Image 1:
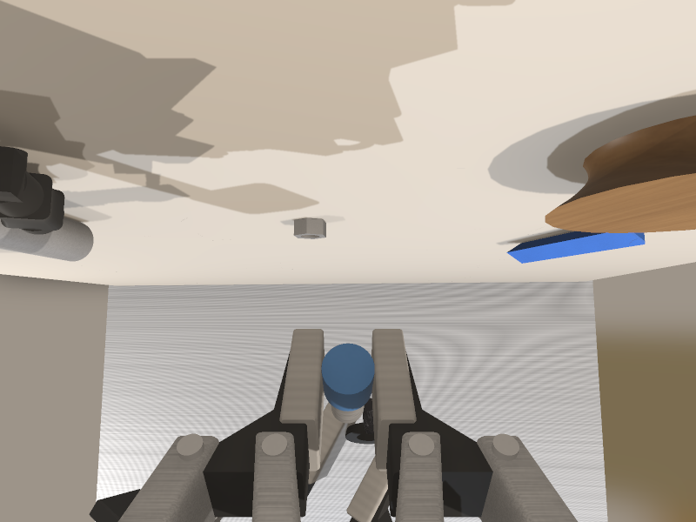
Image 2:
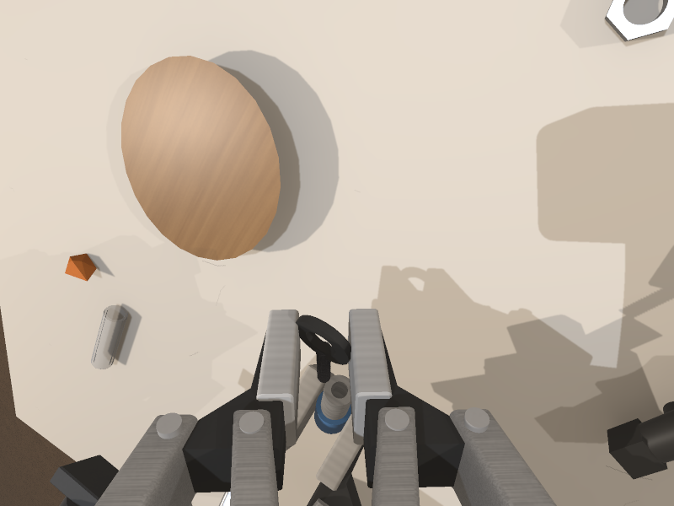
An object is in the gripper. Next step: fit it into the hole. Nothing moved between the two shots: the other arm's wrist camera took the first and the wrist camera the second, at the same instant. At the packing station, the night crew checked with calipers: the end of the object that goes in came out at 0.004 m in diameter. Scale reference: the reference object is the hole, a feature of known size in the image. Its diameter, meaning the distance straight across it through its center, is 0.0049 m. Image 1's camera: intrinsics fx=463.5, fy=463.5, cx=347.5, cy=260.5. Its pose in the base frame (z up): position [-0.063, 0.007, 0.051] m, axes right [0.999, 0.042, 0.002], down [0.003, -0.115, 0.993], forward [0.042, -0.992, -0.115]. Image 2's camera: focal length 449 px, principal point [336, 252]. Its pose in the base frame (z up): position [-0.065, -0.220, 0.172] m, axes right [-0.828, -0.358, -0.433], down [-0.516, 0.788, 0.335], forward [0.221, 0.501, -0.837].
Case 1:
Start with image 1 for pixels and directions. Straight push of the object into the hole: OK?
Not yet. Swing the object's back end 3.5° left and 2.0° to the far side, pivoting on its leading end. Shift the object 6 mm left and 1 mm to the near side. Then push it straight in.
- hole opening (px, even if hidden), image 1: [347, 406]
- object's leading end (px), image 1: [369, 404]
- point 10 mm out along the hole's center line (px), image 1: [347, 416]
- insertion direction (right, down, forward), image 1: [0.01, -0.56, -0.83]
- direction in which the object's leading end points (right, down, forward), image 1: [-0.05, -0.59, -0.80]
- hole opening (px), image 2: [339, 390]
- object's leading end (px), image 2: [323, 376]
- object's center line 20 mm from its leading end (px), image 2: [323, 350]
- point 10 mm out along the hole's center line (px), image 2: [343, 378]
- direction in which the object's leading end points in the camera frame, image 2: [-0.02, 0.56, 0.83]
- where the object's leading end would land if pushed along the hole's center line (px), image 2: [323, 376]
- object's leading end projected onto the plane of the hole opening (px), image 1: [369, 404]

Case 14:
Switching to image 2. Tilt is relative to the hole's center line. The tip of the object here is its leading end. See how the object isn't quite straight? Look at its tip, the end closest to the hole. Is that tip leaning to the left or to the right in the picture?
Right

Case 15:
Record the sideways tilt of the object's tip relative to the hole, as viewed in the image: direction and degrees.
Right, 3.8°
